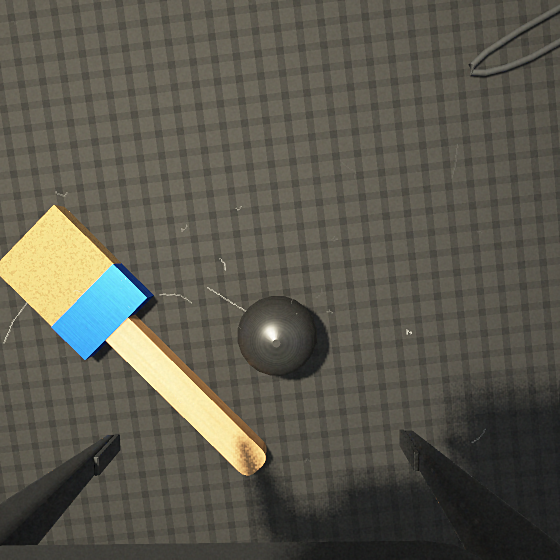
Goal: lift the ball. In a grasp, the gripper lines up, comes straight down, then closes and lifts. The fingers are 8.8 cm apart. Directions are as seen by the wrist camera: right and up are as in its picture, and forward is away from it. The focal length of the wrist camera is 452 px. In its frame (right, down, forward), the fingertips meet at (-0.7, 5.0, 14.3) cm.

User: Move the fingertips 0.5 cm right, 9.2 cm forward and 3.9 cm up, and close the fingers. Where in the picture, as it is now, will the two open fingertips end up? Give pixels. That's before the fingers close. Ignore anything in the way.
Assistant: (192, 302) and (362, 299)

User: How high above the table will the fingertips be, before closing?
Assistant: 2.4 cm

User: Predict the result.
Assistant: It slips out as the fingers close.

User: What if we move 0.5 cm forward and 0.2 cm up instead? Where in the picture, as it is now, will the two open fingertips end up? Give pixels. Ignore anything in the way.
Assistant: (125, 430) and (395, 426)

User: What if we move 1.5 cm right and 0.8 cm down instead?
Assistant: (167, 466) and (446, 462)

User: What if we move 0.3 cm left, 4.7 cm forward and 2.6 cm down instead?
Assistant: (153, 464) and (363, 461)
